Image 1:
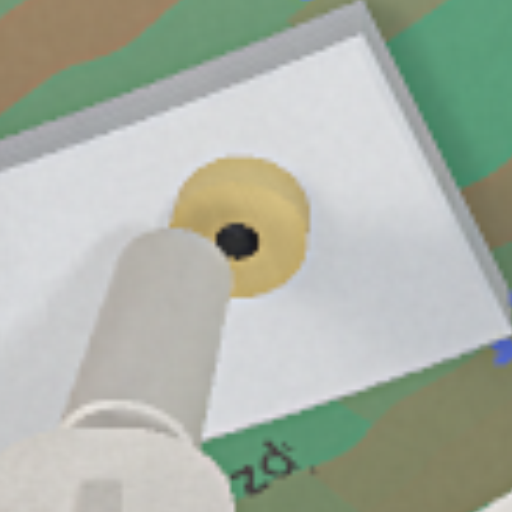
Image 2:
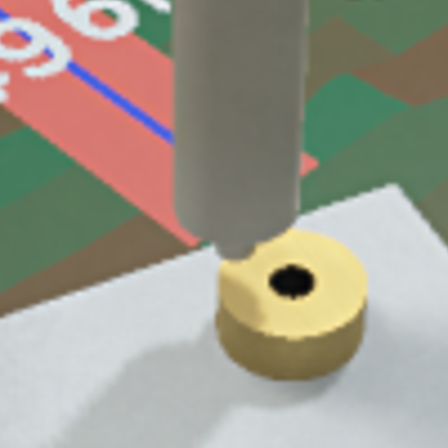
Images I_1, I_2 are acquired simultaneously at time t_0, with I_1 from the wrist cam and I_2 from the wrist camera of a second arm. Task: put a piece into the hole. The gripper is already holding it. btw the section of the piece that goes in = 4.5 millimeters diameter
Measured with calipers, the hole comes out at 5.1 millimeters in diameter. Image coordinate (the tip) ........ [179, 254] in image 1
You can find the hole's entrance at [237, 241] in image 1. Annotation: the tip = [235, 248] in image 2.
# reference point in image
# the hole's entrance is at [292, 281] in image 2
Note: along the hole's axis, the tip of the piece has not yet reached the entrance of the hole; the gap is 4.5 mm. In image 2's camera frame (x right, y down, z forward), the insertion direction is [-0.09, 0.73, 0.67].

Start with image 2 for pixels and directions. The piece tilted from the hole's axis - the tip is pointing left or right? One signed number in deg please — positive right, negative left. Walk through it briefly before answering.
Tip at [235, 248]
20 mm back along its center line: [238, 98]
If it were straight, that would be at [239, 104]
The difference has a component of 0.8 px left
At about 10.12 px/mm, that's 0.8 / 10.12 = 0.1 mm
Its rear end leans asin(0.1 / 20) = 0° that way
Answer: 0
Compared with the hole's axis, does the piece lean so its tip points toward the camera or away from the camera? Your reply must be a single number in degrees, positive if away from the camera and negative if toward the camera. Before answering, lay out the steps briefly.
If it were straight, the piece would be seen about 45° from end-on
It's seen about 48° from end-on
Its rear end leans 48 - 45 = 3° away from the camera, so its tip points toward the camera
Answer: -3
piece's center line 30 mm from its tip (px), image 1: [142, 391]
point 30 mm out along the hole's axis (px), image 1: [211, 386]
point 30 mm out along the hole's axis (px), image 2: [303, 66]
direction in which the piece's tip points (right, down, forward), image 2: [-0.08, 0.77, 0.64]
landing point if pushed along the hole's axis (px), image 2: [234, 278]
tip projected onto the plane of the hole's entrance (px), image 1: [183, 235]
